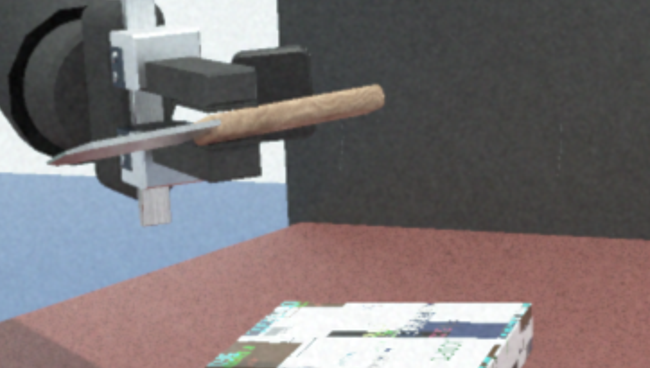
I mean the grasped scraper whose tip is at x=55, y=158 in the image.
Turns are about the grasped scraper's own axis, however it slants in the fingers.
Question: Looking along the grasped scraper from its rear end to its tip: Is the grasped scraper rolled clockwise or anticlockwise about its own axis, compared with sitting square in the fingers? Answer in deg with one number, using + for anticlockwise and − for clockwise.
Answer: -19
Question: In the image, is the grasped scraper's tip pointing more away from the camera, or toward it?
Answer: Toward
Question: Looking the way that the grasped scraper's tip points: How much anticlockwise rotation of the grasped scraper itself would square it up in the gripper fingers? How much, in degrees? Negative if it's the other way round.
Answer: +19
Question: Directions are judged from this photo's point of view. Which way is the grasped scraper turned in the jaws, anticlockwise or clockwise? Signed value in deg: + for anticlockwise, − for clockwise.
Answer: +19
